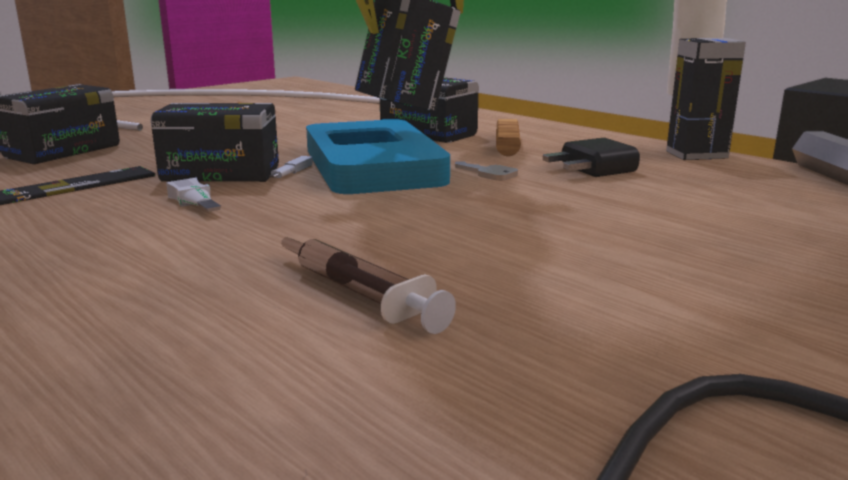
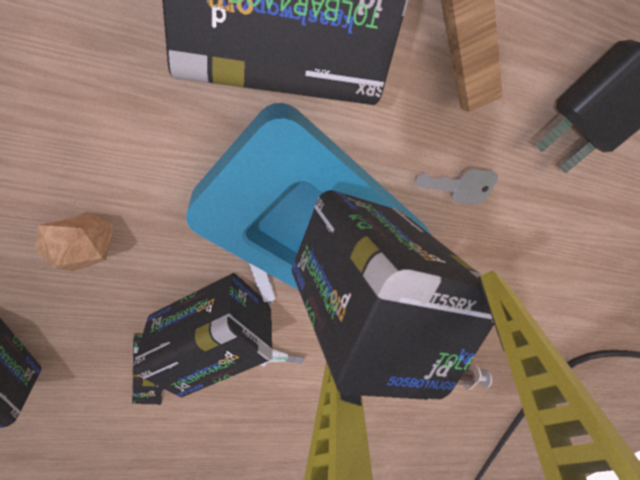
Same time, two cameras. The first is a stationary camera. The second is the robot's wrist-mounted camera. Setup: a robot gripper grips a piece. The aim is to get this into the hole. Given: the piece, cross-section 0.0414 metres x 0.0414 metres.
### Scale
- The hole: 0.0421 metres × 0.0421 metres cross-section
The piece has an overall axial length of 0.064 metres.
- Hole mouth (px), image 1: (363, 135)
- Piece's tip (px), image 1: (394, 100)
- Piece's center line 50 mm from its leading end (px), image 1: (413, 22)
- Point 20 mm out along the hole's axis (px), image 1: (362, 105)
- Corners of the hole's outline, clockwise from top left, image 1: (326, 131), (387, 127), (402, 140), (336, 144)
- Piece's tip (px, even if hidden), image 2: (348, 243)
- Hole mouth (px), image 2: (302, 232)
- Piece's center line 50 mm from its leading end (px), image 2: (401, 314)
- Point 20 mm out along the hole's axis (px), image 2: (306, 260)
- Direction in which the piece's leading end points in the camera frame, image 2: [-0.26, -0.43, 0.86]
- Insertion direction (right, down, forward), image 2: [-0.12, -0.65, 0.75]
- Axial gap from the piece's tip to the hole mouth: 23 mm
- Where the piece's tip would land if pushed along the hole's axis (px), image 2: (339, 212)
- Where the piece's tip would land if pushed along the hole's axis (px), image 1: (395, 135)

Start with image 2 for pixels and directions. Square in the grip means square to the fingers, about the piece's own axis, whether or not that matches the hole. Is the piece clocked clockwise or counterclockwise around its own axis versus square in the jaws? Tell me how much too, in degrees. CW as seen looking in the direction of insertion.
Counterclockwise, 22 degrees

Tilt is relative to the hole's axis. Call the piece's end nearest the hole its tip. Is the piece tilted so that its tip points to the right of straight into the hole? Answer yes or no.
no

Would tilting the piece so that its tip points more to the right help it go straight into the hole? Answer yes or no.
yes

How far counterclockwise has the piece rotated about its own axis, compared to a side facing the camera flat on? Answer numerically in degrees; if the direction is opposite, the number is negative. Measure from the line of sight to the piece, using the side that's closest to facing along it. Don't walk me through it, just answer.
35

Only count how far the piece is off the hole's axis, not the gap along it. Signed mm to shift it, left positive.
19 mm

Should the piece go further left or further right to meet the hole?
left

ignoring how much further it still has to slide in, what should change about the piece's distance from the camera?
make it farther

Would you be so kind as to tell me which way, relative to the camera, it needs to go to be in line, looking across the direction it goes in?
Away from the camera

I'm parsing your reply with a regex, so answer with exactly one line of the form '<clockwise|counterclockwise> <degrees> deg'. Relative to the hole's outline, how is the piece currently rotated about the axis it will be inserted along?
counterclockwise 21 deg

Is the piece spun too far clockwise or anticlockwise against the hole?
anticlockwise

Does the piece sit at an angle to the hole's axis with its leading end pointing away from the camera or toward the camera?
Away

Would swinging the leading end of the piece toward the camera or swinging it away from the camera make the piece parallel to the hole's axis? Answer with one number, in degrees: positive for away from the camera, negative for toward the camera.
-12

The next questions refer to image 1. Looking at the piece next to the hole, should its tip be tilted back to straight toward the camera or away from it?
Its tip should be tilted back away from the camera.

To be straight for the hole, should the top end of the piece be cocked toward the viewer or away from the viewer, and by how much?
Toward the viewer, 7°

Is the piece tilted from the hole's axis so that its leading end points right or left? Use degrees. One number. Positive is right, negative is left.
-15

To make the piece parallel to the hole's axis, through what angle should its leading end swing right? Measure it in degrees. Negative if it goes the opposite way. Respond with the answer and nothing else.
15
